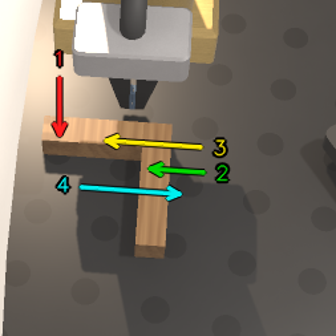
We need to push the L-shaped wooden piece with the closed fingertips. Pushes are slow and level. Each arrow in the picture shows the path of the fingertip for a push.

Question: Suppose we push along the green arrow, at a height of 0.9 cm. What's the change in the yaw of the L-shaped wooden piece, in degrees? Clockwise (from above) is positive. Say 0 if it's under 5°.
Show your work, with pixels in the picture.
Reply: The push goes from (203, 172) to (150, 168).
In the picture, it goes mostly left.
The center of mass is at (127, 167).
The push's line passes through the center of mass.
Pushing left, through the center of mass, slides it with almost no turn.
Answer: 0
